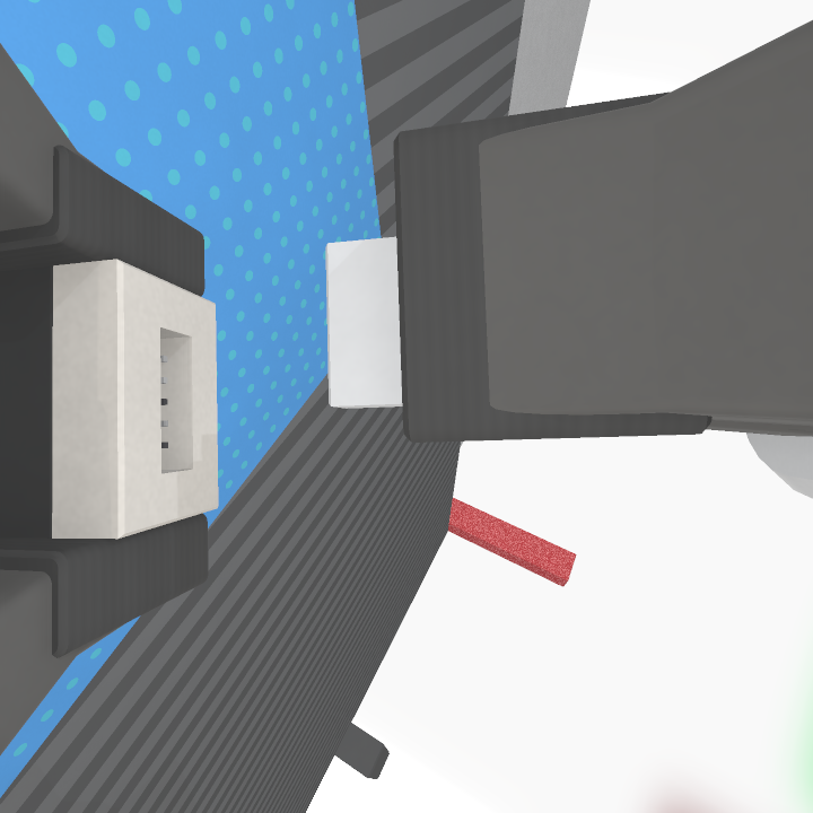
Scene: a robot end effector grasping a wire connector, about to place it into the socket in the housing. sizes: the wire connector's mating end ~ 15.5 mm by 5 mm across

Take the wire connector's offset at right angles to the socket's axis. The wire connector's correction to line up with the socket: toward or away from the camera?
Away

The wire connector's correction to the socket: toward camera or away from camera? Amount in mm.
Away from camera, 3.3 mm.

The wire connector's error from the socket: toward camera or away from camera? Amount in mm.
Toward camera, 3.3 mm.

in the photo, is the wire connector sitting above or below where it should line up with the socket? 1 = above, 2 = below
1
